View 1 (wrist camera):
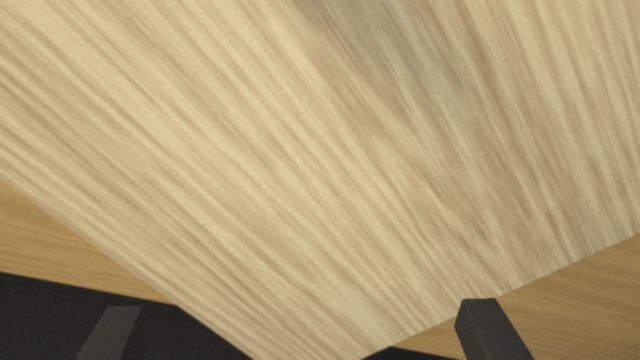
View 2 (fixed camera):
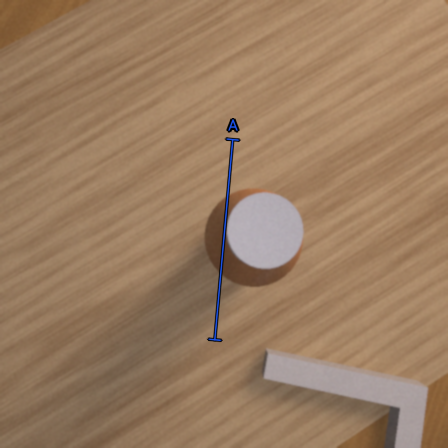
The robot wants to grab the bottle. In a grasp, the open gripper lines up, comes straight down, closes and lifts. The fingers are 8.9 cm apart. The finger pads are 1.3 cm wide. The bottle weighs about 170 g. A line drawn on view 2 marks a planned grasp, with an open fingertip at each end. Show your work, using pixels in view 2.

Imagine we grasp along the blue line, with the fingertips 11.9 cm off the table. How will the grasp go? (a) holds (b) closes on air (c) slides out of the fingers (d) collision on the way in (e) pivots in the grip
Open fingertips: (214, 339) and (232, 139)
Way in: clear.
The fingers overlap it by 2.2 cm from their tips.
They meet a corner or a slope.
That's too steep for friction to hold.
Answer: c
